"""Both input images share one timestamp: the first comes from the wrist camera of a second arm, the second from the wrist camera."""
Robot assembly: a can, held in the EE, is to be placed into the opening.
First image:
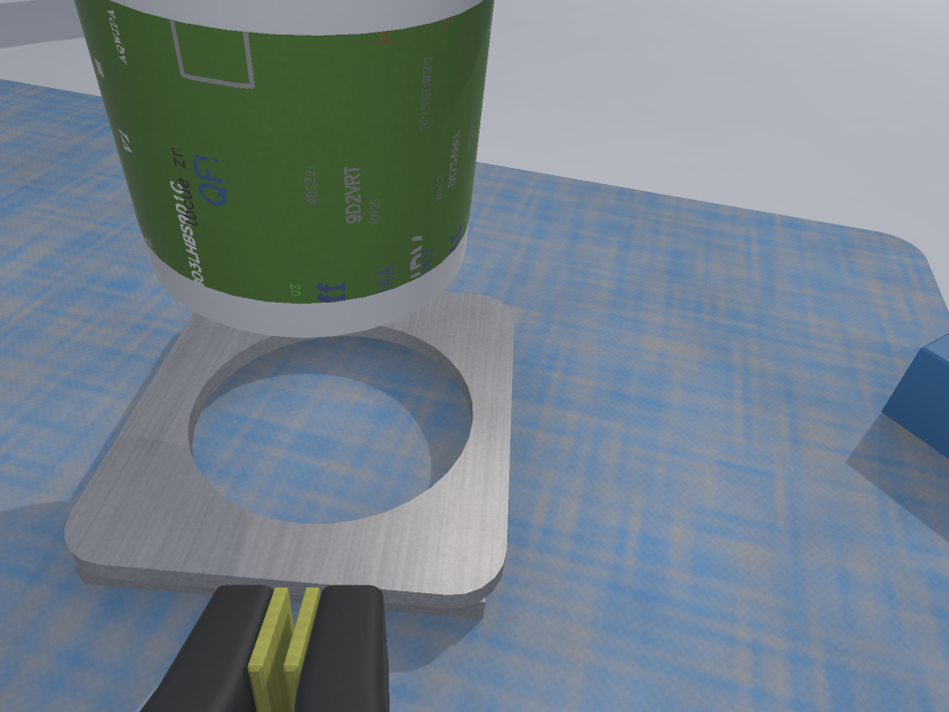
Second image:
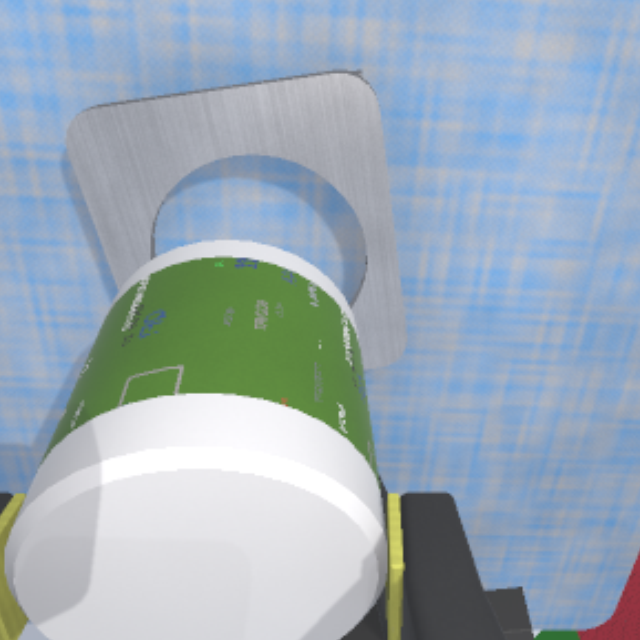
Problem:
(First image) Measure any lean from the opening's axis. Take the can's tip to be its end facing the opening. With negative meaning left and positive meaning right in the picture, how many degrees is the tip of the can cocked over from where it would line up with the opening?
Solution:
-2°

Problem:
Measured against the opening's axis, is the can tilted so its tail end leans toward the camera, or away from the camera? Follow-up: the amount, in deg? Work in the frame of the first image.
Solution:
Toward, 5°

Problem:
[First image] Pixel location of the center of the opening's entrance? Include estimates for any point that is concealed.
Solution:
(334, 408)

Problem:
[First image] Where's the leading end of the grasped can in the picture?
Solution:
(314, 239)

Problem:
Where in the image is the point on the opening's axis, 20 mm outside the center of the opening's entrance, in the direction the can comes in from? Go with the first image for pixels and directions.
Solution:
(327, 342)

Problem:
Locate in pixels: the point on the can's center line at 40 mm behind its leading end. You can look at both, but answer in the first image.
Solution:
(297, 24)

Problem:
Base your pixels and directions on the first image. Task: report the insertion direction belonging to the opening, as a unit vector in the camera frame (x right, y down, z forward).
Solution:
[-0.06, 0.76, 0.65]

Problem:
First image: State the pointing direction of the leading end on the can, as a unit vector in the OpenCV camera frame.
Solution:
[-0.10, 0.70, 0.71]

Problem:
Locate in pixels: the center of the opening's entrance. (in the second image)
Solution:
(260, 260)

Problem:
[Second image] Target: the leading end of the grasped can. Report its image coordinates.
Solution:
(235, 344)

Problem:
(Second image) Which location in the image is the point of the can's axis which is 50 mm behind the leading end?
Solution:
(212, 523)

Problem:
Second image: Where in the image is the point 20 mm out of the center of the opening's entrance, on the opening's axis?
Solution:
(251, 292)

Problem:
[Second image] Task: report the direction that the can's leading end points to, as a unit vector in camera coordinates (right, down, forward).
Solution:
[-0.10, -0.53, 0.84]

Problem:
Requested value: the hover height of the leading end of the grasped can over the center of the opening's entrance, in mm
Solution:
45.7 mm

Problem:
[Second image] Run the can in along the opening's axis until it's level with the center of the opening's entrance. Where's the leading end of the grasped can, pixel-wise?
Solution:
(258, 260)

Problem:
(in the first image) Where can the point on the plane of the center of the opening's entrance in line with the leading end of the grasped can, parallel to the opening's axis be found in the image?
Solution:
(332, 407)

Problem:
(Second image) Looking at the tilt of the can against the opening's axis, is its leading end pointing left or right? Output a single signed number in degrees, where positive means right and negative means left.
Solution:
-4

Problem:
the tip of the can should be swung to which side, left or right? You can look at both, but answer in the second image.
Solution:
right
